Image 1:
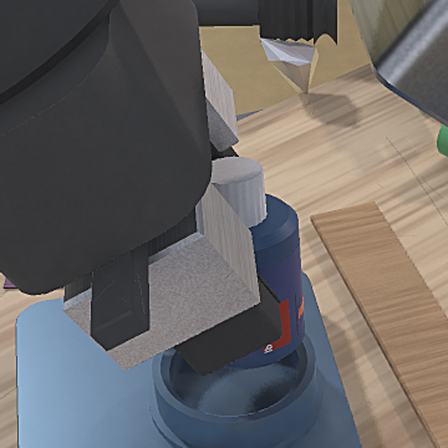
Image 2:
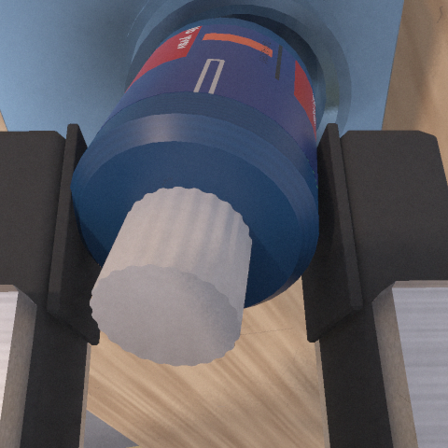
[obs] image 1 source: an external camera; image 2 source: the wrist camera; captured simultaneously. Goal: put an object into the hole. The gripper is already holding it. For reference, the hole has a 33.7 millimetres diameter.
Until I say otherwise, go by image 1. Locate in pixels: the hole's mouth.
[234, 361]
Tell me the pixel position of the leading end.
[247, 339]
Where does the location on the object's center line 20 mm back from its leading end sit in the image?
[240, 272]
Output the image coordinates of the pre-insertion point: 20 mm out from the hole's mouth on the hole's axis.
[228, 304]
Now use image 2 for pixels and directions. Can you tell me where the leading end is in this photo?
[226, 104]
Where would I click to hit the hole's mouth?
[237, 111]
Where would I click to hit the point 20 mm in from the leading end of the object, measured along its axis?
[208, 165]
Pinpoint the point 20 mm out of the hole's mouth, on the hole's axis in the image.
[246, 170]
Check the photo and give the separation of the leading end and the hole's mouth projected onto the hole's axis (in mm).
4.9
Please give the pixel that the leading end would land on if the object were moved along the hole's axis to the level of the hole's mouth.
[225, 92]
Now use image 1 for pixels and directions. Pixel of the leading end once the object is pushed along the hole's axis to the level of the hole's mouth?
[248, 353]
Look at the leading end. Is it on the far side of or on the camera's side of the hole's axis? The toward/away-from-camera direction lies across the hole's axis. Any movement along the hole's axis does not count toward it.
far side
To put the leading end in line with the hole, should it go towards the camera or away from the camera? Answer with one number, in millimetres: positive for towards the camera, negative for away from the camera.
2.5
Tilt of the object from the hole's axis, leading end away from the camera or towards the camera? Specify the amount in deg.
10° towards
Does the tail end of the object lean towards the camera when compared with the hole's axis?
no
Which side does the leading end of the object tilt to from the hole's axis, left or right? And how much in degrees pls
1° right
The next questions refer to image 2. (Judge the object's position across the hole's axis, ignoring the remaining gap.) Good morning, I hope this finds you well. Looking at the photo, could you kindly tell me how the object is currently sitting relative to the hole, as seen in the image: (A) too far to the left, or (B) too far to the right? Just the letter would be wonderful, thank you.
A
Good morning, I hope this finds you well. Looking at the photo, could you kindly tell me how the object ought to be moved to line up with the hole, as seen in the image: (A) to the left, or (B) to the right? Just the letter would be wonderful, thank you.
B
